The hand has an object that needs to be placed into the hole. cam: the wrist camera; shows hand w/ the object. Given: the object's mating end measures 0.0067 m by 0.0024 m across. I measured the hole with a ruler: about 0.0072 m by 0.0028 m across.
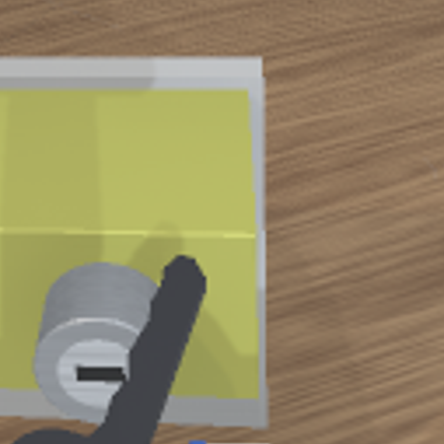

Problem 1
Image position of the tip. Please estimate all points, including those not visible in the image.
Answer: (186, 263)
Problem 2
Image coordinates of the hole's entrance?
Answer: (100, 374)
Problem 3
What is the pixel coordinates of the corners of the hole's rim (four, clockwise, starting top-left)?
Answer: (75, 365), (124, 367), (125, 382), (76, 380)
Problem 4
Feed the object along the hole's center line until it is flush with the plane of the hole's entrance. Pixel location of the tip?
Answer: (187, 227)
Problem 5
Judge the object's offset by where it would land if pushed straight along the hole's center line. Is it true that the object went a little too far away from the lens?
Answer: No
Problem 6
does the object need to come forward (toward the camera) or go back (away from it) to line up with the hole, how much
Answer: back, 27.5 mm
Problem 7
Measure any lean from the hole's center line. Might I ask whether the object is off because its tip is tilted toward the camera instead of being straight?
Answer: Yes
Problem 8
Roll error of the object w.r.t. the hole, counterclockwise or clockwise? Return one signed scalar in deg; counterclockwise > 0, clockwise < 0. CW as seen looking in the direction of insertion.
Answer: -3
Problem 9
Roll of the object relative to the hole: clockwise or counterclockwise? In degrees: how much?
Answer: clockwise, 3 degrees
